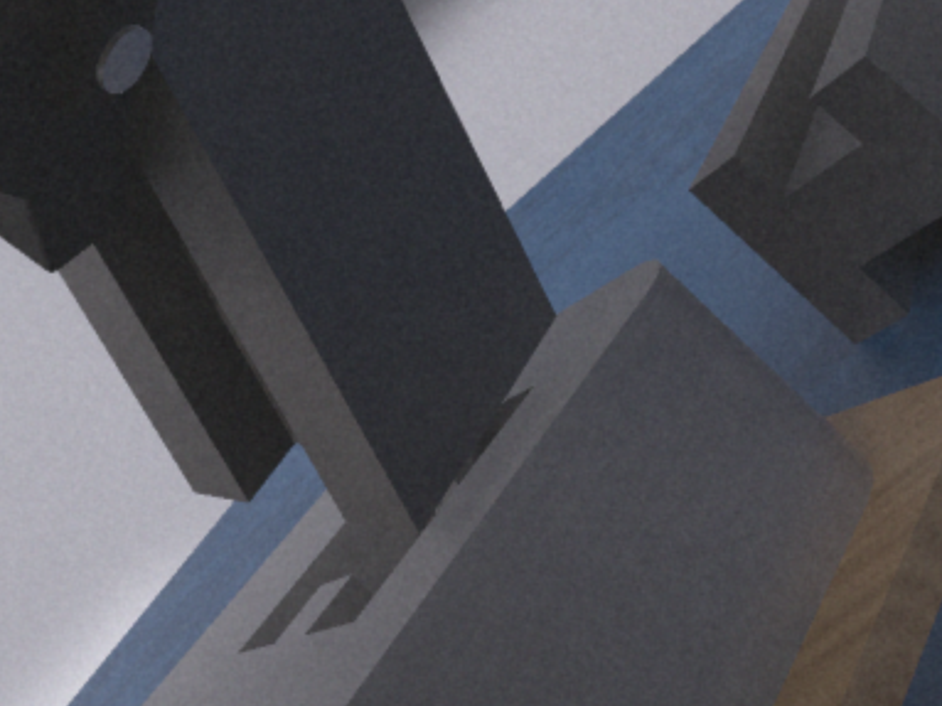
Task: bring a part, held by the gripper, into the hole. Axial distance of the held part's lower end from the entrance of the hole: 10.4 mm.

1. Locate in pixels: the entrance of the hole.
(380, 524)
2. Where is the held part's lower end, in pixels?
(372, 406)
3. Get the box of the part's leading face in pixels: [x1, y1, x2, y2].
[200, 316, 552, 529]
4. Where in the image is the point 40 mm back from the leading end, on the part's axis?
(171, 42)
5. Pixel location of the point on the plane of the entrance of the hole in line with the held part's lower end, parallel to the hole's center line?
(452, 490)
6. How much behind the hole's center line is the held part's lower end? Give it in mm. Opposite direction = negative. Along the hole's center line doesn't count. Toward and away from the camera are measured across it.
-13.0
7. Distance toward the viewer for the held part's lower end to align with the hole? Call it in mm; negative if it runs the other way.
-13.0
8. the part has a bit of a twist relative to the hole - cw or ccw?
ccw
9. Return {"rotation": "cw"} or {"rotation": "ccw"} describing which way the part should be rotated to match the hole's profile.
{"rotation": "cw"}
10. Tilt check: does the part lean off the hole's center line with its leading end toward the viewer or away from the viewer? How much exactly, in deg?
Away, 26°
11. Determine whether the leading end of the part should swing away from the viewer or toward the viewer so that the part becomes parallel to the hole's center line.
Toward
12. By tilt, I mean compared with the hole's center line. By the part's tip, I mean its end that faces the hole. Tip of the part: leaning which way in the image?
Left
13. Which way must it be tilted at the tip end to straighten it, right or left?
right
